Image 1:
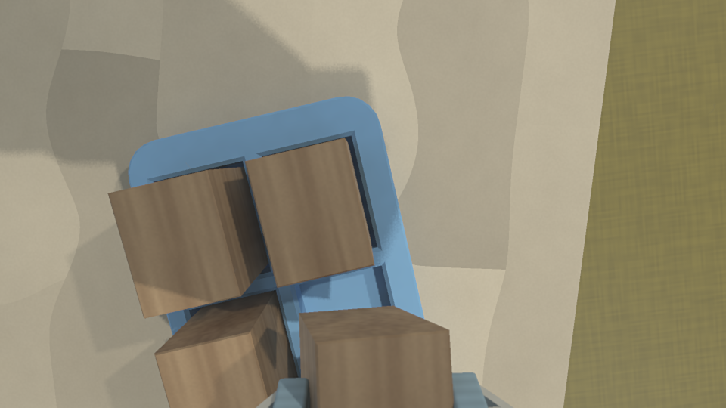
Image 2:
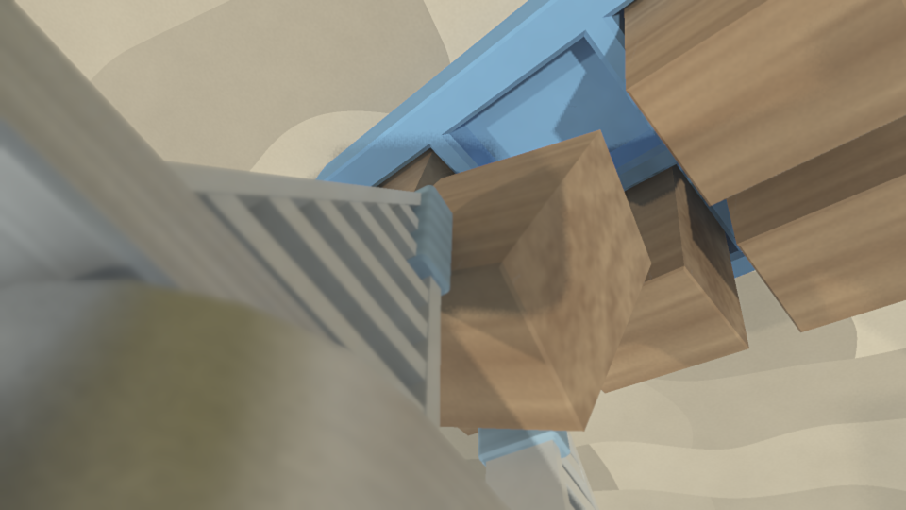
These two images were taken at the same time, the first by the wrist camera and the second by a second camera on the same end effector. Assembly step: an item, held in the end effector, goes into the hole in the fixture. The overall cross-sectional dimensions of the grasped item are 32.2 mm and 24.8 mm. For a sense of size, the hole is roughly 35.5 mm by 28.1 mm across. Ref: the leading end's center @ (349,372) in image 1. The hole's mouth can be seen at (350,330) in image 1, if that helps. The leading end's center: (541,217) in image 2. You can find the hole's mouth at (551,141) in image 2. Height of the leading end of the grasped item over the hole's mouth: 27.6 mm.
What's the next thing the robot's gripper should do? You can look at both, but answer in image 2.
Swing the item's rear end 15 deg right and 4 deg away from the camera, pivoting on its leading end. Roll it 12 deg counterclockwise, as seen from its rear end. Then guide it straight in.
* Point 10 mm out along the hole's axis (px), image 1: (350,342)
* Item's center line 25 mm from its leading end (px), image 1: (371,404)
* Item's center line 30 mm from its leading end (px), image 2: (467,319)
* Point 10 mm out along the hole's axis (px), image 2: (546,166)
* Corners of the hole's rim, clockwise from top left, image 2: (448,136), (583,38), (661,146), (525,221)
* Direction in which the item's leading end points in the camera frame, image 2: [0.46, -0.53, 0.72]
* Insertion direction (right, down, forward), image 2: [0.21, -0.65, 0.73]
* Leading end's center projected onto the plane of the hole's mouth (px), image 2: (554,139)
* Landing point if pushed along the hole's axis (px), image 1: (351,332)
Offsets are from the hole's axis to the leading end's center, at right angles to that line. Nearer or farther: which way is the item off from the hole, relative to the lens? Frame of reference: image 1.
Farther
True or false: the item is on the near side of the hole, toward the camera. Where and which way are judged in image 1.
False
